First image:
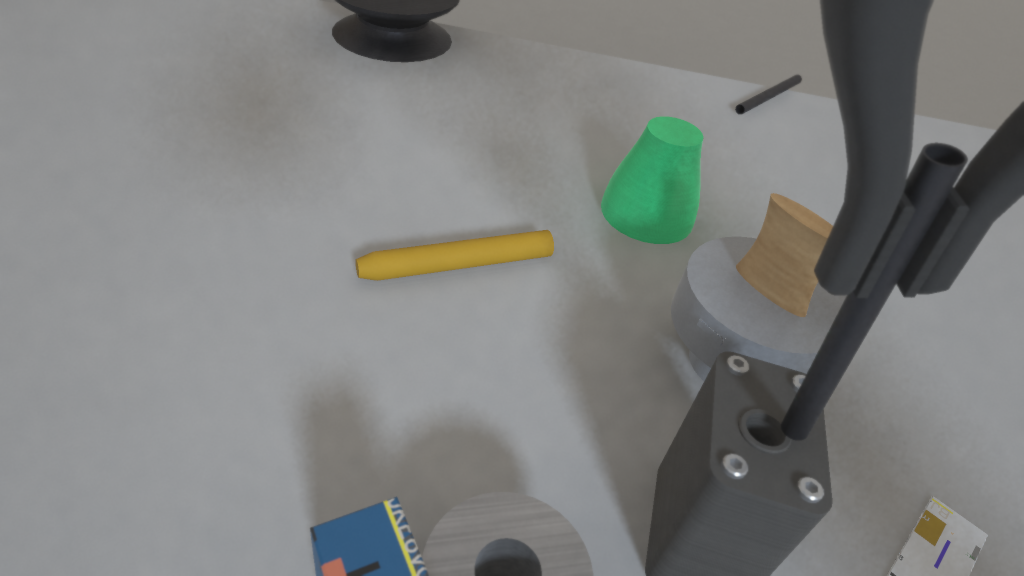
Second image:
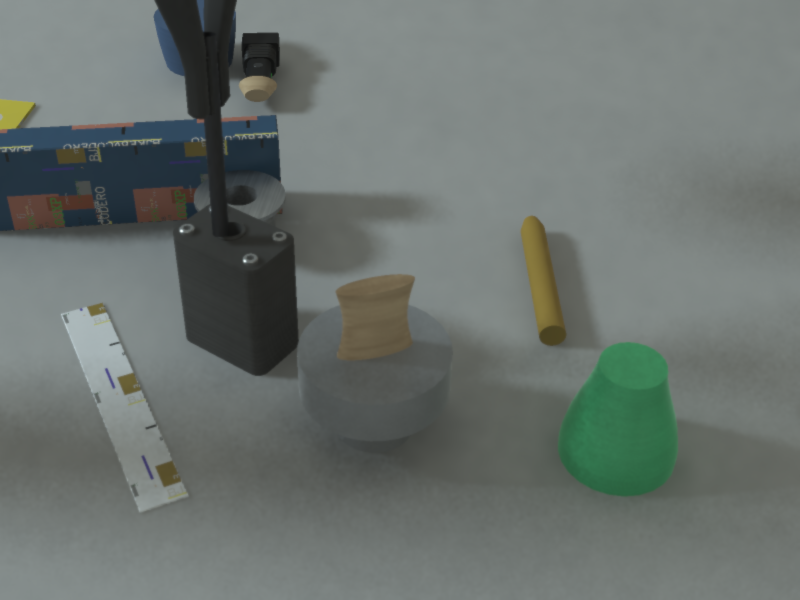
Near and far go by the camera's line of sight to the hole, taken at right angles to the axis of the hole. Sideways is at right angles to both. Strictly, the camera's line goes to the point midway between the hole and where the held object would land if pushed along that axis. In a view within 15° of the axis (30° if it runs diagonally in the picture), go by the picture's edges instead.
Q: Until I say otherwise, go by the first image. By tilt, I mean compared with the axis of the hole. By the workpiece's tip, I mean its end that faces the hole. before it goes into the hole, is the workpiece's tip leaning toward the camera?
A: no
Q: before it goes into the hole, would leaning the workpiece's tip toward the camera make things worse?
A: no
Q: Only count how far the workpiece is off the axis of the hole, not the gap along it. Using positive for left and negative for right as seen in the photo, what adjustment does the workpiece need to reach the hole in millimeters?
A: +5 mm
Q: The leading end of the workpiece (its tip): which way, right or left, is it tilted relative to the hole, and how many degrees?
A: Right, 4.2°
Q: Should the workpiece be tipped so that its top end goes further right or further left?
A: right
